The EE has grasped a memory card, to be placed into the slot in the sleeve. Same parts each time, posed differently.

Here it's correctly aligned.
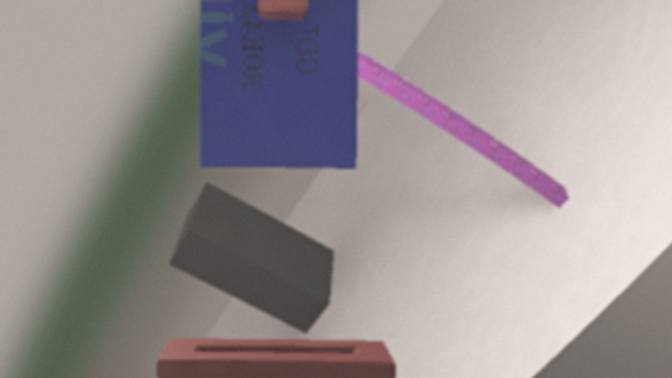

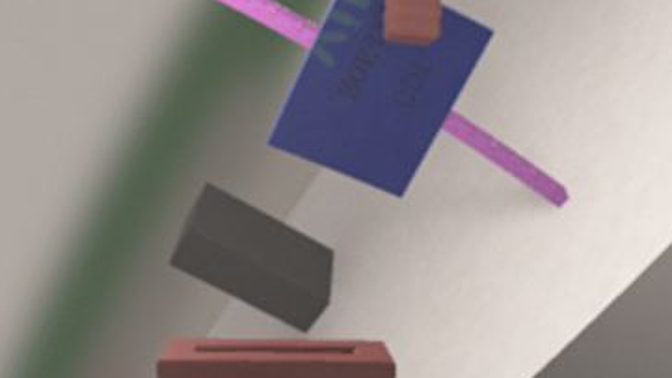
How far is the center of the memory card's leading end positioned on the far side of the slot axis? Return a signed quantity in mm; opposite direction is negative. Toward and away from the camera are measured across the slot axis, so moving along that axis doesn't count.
6.3
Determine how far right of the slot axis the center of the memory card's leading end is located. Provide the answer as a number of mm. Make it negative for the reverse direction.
9.0
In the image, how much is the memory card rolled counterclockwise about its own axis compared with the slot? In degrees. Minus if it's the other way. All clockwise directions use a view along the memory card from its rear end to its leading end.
6
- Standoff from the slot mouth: 28.8 mm

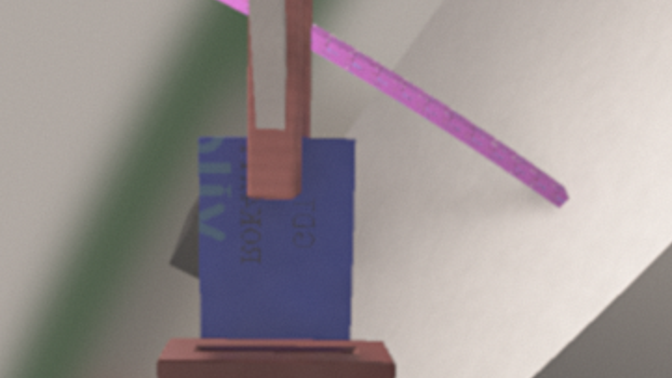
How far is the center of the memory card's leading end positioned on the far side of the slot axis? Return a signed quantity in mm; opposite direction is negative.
-0.4
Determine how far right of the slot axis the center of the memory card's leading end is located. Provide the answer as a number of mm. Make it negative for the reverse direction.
-0.2
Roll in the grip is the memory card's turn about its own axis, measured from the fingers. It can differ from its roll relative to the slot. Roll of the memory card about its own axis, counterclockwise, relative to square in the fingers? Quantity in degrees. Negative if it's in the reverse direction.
9
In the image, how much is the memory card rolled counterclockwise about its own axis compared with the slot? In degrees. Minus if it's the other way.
0
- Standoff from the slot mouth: 1.8 mm

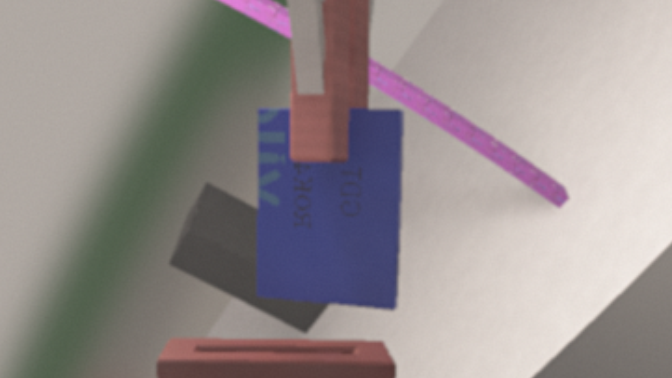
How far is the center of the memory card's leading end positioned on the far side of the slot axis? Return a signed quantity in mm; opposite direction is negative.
5.5
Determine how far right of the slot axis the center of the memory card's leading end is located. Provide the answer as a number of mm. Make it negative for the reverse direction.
7.9
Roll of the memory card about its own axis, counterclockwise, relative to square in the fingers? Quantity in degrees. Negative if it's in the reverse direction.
0
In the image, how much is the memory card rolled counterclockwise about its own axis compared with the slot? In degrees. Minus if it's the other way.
-23
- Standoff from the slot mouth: 6.8 mm

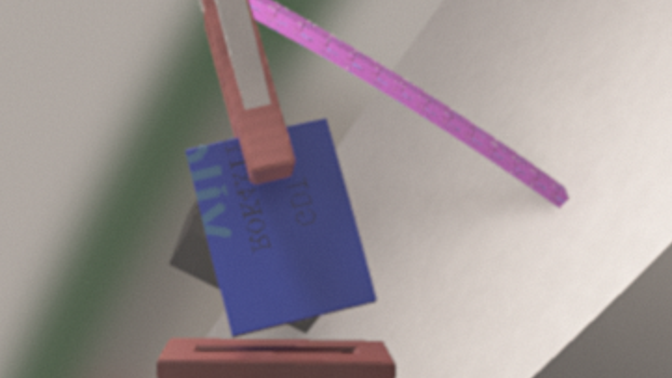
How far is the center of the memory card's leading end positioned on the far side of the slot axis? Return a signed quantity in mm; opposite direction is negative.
0.2
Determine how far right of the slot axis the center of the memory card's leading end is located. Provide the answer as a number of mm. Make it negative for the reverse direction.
4.5
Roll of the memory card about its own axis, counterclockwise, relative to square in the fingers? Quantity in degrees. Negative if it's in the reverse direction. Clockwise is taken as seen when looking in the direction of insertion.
0
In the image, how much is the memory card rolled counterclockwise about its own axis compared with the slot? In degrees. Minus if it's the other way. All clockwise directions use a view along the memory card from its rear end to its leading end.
4
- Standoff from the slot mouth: 4.9 mm

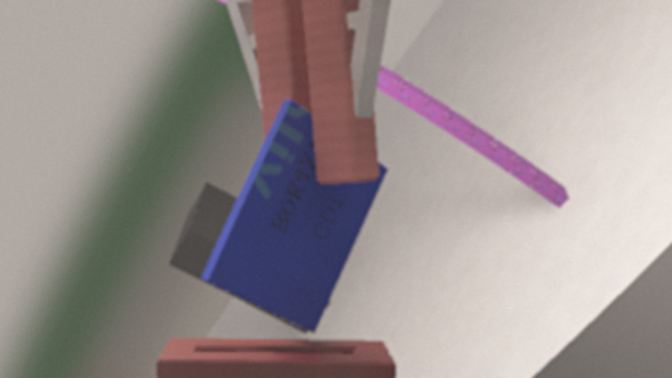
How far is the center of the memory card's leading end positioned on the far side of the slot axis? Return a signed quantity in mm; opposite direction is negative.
3.2
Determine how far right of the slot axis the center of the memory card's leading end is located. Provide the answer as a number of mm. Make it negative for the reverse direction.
-2.7
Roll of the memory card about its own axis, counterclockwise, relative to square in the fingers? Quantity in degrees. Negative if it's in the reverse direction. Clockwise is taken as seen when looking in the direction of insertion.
-6
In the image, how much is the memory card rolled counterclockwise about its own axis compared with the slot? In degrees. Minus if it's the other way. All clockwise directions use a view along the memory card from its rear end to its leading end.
36
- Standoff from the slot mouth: 6.2 mm

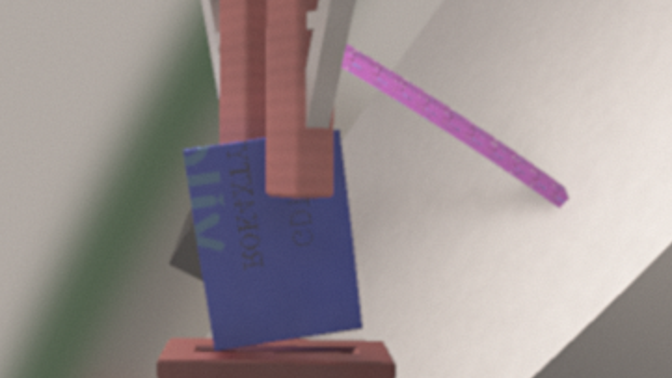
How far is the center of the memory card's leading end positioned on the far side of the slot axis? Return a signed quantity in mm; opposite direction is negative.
-0.6
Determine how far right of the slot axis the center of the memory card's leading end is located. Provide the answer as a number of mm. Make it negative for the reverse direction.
1.9
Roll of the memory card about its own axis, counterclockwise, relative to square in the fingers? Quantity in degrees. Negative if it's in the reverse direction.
-31
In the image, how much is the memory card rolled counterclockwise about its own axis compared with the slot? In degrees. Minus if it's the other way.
5
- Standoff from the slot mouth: 1.9 mm
